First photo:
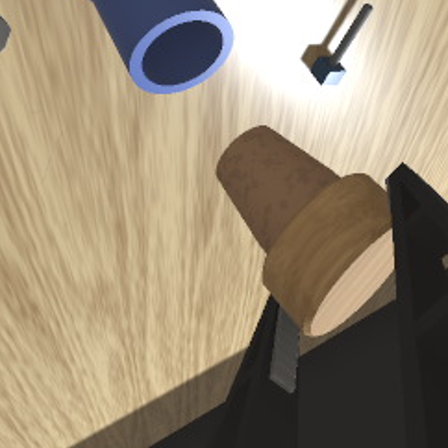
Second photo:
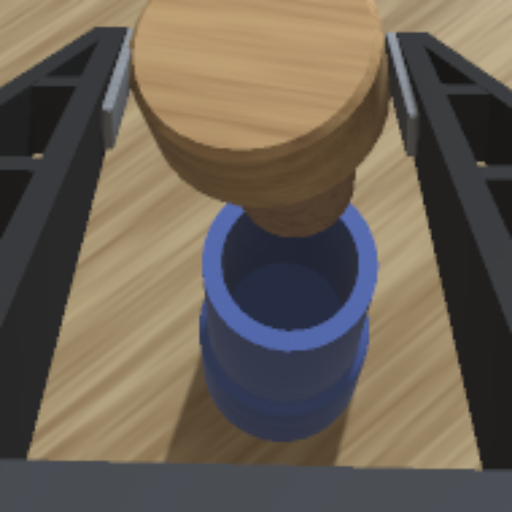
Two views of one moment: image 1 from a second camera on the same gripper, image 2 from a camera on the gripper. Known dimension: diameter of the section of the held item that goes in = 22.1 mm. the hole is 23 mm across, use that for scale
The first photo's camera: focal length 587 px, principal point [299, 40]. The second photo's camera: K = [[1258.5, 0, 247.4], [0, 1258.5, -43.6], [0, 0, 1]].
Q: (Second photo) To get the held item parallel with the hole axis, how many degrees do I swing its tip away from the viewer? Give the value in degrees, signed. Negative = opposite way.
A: 4

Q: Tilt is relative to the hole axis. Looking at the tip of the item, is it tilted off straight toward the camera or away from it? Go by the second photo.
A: Toward

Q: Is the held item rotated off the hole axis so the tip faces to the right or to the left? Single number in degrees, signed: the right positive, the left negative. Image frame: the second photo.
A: 10

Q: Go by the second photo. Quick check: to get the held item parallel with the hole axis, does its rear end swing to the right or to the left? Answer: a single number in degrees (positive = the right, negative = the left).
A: 10
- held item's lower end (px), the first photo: [245, 154]
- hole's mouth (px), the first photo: [183, 54]
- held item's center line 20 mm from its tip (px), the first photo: [302, 213]
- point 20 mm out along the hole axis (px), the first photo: [215, 107]
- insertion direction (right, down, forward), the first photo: [-0.51, -0.64, 0.57]
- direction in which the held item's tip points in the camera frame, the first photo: [-0.66, -0.53, 0.54]
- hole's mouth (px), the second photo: [289, 261]
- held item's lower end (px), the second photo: [296, 182]
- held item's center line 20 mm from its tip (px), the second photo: [275, 115]
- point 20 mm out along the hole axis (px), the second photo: [293, 221]
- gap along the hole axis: 35.3 mm
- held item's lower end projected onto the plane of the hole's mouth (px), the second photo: [290, 258]
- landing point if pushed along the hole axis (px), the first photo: [185, 54]
